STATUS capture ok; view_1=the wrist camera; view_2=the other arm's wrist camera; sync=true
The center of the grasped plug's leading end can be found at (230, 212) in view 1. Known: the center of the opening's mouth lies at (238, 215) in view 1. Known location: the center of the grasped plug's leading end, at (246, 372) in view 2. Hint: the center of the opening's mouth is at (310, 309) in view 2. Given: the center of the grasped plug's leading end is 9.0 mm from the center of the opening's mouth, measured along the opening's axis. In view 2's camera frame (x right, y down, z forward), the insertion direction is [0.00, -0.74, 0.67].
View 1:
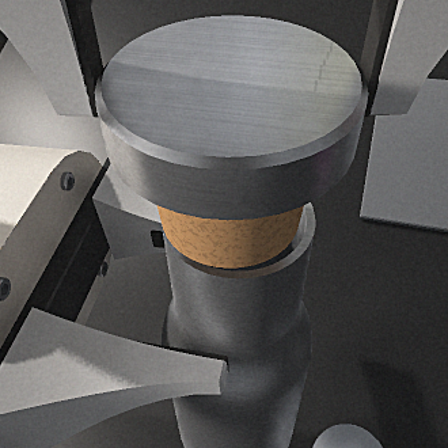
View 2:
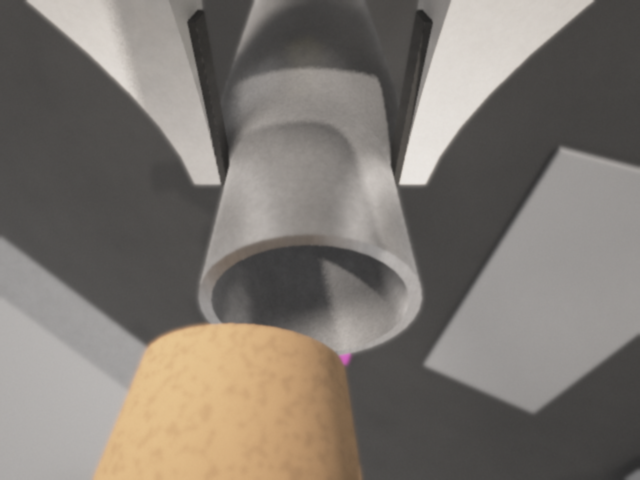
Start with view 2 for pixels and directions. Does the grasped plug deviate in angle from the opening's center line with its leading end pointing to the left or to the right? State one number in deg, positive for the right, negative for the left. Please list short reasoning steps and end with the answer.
Leading end at (246, 372)
10 mm back along its center line: (236, 467)
If it were straight, that would be at (235, 467)
The difference has a component of 0.4 px to the right
At about 9.69 px/mm, that's 0.4 / 9.69 = 0.0 mm
Its back end leans asin(0.0 / 10) = 0° that way
=> 0

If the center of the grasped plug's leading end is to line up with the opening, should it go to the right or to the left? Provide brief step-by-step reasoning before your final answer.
Leading end at (246, 372), opening at (310, 309)
Gap along the axis ≈ 9.0 mm
Pushed straight in, it lands at (254, 309)
Its miss has a component of 55.6 px to the left
Scale that way ≈ 7.19 px/mm
Offset = 55.6 / 7.19 = 7.7 mm
=> right

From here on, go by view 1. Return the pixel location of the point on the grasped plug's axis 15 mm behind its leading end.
(230, 145)

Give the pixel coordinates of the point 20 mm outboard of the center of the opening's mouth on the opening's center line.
(238, 135)

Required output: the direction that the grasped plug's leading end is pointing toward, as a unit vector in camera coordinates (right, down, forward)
[0.02, 0.69, 0.72]

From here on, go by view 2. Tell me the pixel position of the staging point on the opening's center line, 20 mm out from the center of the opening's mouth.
(310, 478)

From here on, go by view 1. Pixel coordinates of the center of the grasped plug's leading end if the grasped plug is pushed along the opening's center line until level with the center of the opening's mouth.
(230, 245)

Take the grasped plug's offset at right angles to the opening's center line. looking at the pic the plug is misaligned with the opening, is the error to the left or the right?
to the left
